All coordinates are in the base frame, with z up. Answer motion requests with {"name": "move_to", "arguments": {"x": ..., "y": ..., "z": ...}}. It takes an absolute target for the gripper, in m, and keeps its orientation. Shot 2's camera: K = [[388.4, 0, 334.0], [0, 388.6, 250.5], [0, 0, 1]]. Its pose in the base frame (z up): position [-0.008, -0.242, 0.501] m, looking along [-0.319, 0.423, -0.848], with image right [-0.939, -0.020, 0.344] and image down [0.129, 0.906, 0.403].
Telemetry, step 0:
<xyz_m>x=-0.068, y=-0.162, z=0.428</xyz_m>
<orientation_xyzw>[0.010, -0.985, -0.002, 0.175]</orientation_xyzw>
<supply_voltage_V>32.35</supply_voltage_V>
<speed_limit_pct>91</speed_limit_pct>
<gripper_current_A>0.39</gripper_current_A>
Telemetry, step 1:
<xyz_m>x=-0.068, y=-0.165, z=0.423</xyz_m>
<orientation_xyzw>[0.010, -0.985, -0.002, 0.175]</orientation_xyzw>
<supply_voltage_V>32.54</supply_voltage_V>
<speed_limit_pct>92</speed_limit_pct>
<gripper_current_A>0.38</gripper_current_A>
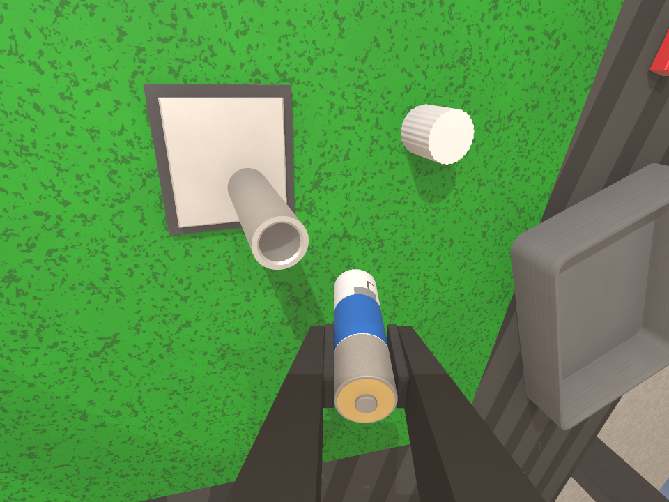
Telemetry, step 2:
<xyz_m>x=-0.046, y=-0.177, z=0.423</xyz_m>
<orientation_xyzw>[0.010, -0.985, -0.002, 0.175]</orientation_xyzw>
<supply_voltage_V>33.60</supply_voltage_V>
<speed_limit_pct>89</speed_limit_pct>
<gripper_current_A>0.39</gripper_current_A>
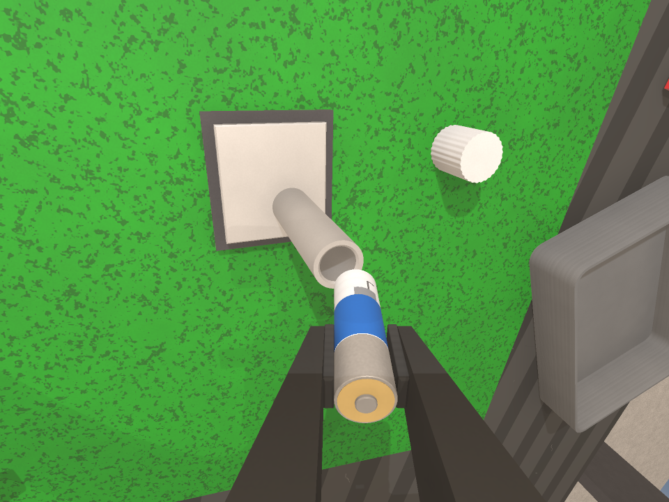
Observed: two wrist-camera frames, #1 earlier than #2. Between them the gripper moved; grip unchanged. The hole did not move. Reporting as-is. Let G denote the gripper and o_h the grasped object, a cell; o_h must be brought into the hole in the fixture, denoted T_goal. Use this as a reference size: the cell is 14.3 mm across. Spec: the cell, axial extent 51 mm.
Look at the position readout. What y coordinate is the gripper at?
-0.177 m

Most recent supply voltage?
33.60 V

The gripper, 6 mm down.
{"name": "move_to", "arguments": {"x": -0.046, "y": -0.177, "z": 0.417}}

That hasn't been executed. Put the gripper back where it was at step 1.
{"name": "move_to", "arguments": {"x": -0.068, "y": -0.165, "z": 0.423}}

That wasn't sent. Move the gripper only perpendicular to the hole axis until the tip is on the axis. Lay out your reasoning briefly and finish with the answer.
Now at x=-0.046, y=-0.177, z=0.423
Move by x=-0.001, y=0.000, z=0.000
x: -0.046 - 0.001 = -0.047
y: -0.177 + 0.000 = -0.177
z: 0.423 + 0.000 = 0.423
Answer: {"name": "move_to", "arguments": {"x": -0.047, "y": -0.177, "z": 0.423}}
